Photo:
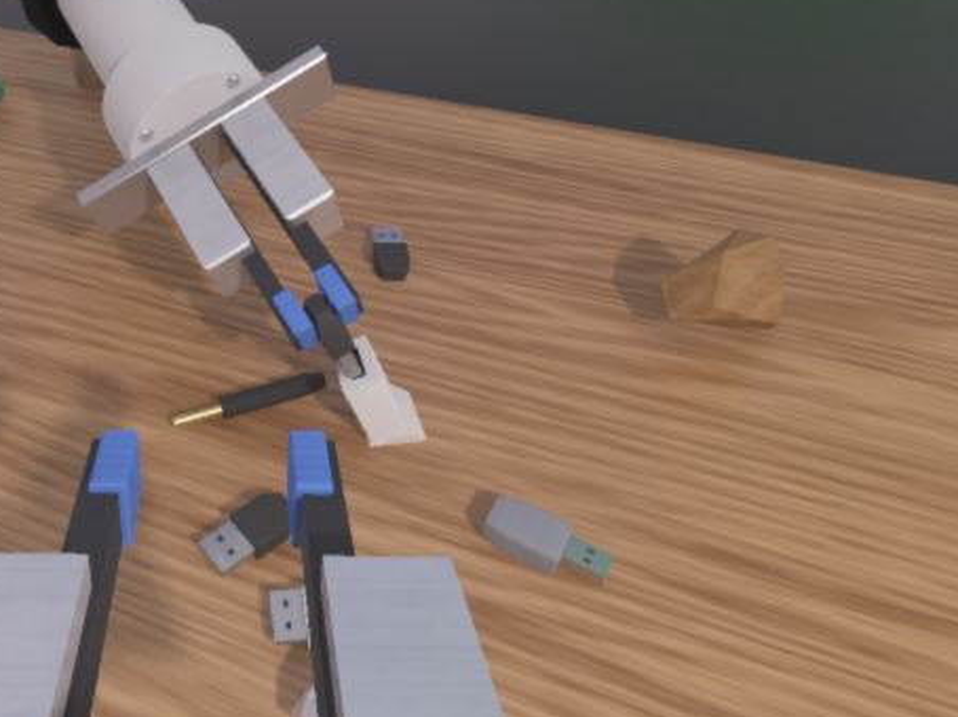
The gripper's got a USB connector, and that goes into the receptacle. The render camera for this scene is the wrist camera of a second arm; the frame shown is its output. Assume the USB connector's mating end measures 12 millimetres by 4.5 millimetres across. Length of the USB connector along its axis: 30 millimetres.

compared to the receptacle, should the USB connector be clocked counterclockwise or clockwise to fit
clockwise

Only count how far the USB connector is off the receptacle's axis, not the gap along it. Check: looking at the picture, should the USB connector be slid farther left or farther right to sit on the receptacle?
Farther right

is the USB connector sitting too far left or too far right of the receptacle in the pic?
too far left
